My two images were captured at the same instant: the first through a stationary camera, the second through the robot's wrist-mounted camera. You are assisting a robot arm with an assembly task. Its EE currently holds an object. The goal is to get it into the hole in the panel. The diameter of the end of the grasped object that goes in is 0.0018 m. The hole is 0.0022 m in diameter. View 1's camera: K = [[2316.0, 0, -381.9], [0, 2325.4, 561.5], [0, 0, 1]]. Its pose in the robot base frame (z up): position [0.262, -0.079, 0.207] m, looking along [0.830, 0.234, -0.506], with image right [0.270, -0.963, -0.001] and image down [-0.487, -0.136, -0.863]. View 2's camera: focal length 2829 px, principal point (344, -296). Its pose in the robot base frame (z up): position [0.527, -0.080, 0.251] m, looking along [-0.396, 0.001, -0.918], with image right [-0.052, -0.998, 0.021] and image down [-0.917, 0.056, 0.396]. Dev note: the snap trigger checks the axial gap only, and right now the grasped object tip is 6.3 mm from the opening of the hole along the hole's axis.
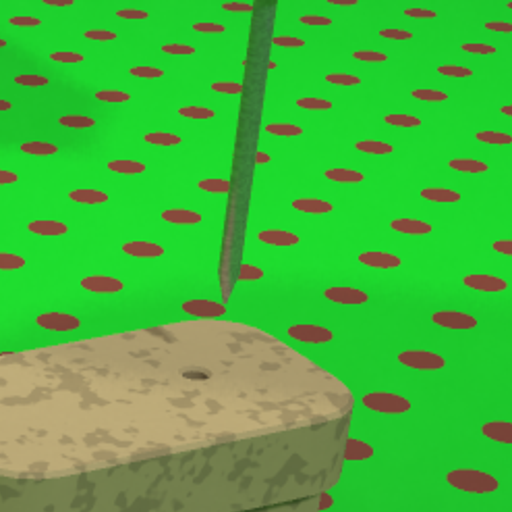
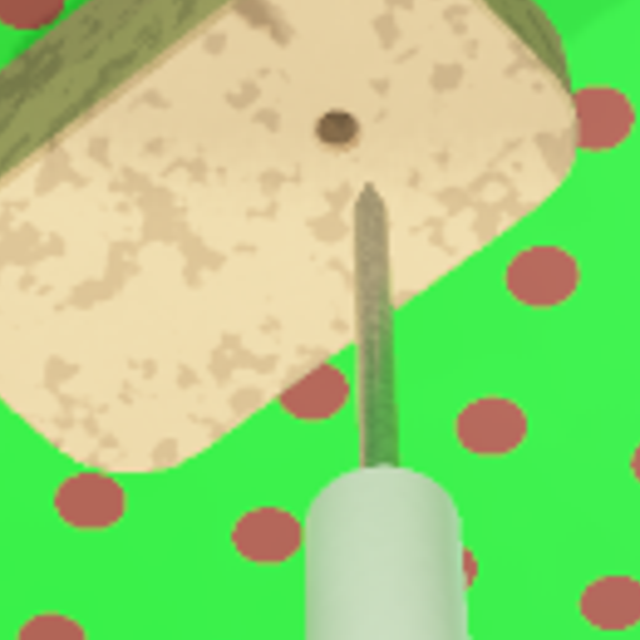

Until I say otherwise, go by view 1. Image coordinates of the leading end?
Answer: (224, 303)
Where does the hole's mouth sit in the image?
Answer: (195, 372)
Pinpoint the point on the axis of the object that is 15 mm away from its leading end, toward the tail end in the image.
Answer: (248, 129)
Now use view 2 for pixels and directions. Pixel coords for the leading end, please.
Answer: (368, 183)
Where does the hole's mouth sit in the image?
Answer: (336, 131)
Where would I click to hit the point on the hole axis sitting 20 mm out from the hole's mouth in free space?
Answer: (344, 358)
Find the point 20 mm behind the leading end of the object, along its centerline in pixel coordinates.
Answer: (378, 421)
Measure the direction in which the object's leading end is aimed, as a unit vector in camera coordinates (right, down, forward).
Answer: [-0.01, -0.38, 0.93]
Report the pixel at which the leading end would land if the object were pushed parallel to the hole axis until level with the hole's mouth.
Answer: (365, 118)
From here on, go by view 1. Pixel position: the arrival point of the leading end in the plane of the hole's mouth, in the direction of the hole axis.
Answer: (215, 371)
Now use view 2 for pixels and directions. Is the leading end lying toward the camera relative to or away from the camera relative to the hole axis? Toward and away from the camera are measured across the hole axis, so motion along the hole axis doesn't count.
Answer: Toward
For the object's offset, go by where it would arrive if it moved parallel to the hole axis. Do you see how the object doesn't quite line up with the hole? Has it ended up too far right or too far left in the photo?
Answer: It's ended up too far right.
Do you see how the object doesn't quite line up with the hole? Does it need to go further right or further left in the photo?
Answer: It needs to go further left.
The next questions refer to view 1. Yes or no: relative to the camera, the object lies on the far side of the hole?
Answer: Yes
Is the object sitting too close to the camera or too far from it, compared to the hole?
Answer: Too far
